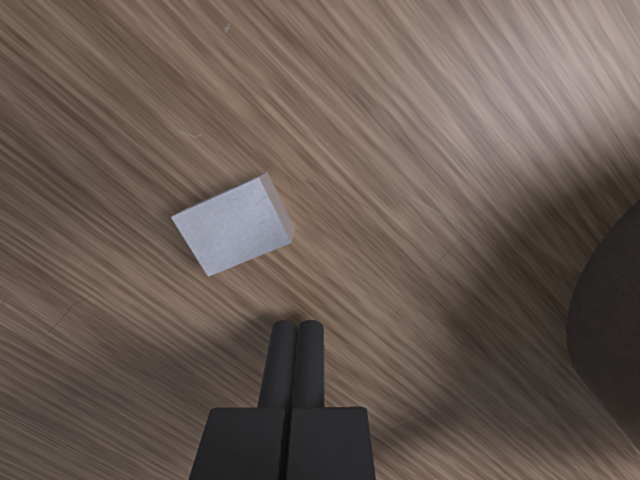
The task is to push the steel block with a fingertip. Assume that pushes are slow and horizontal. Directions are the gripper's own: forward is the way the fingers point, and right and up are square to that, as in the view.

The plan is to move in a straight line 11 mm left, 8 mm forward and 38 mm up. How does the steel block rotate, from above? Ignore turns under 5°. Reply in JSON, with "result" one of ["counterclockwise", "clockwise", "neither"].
{"result": "counterclockwise"}

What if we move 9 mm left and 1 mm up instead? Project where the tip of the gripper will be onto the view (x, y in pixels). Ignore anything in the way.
[275, 332]

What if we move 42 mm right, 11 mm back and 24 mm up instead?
[434, 305]
